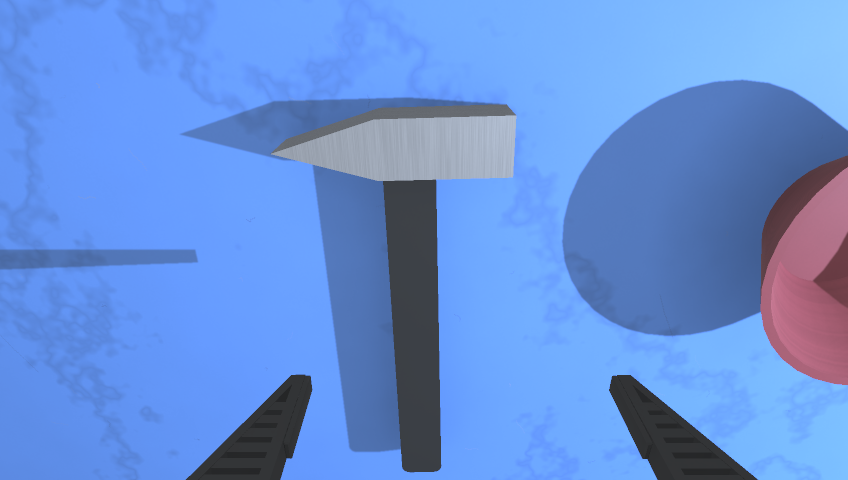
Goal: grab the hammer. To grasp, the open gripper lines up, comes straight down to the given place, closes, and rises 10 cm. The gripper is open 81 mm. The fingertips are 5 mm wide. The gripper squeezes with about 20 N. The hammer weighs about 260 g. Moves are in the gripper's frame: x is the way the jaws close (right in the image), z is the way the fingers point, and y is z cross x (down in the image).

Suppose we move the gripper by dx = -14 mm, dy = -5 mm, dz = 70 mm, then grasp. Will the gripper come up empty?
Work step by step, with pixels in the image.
Open fingertips: (312, 251) and (515, 251)
Their height above the table: 10 mm
Way in: clear.
The fingers overlap it by 6 mm from their tips.
Width at the pads: 18 mm
Once gripped, the pads press on it head-on.
Weight: about 260 g
Center of mass: (416, 167), 35 mm horizontally from the middle of where it's gripped
The pads can hold that.
Answer: No.

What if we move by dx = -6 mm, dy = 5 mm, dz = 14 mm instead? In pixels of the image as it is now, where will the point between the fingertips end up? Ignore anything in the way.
(438, 361)

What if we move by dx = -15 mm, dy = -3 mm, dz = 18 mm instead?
(409, 334)

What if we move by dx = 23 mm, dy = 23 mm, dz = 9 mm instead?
(529, 419)

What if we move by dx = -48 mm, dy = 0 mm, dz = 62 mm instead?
(326, 271)

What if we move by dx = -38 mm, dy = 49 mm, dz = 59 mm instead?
(359, 375)

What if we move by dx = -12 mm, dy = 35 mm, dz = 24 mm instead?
(418, 412)

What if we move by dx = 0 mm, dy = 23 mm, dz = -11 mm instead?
(460, 475)

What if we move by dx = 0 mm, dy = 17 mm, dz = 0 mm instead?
(458, 429)
